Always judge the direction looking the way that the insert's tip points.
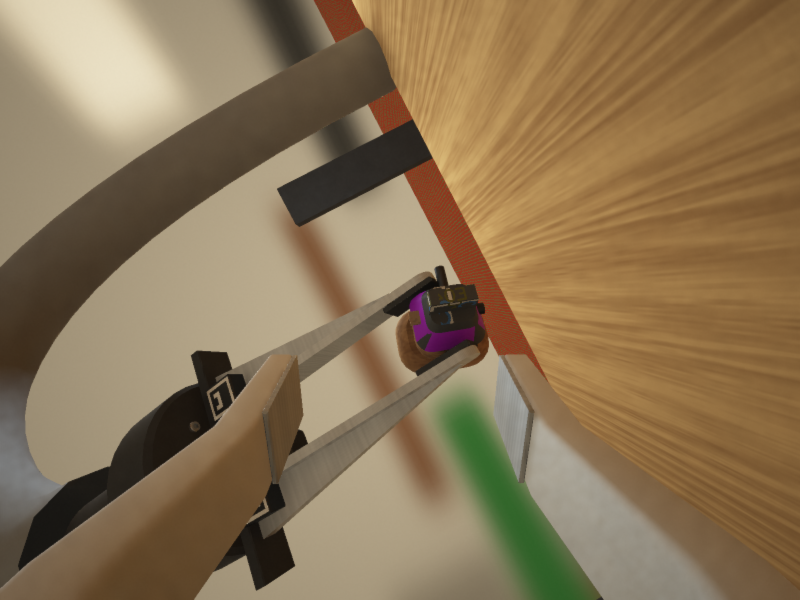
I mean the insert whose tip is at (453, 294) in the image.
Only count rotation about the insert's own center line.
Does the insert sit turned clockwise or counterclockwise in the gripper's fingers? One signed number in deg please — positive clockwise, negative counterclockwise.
-17

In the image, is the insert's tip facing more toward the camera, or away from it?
toward

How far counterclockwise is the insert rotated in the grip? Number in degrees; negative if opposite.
+17
